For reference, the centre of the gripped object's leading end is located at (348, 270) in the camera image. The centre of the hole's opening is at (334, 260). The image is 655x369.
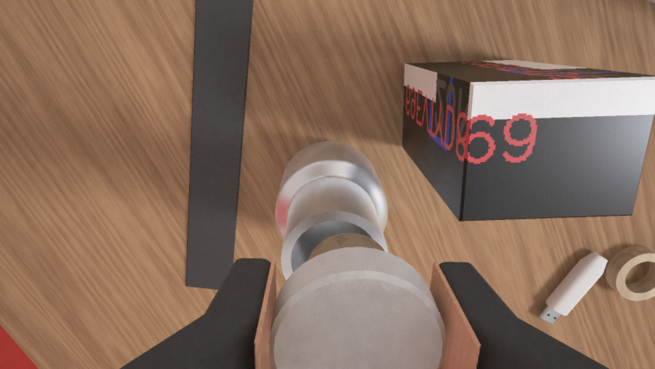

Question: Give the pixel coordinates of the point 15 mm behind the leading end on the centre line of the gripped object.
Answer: (352, 307)

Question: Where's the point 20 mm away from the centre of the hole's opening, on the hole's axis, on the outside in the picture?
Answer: (338, 304)

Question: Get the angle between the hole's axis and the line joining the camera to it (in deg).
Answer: 29.4

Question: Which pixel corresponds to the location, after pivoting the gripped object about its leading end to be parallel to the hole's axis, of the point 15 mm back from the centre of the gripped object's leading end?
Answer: (352, 307)

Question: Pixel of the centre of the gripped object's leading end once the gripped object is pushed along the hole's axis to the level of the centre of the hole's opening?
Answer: (345, 249)

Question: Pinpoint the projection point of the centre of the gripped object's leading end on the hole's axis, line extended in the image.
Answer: (336, 283)

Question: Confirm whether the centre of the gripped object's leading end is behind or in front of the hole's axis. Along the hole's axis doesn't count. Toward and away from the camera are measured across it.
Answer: in front

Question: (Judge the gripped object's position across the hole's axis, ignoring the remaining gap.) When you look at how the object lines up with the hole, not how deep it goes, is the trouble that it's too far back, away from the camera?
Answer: No

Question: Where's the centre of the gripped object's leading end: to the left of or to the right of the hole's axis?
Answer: right

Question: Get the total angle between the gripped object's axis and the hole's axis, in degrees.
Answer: 0.0
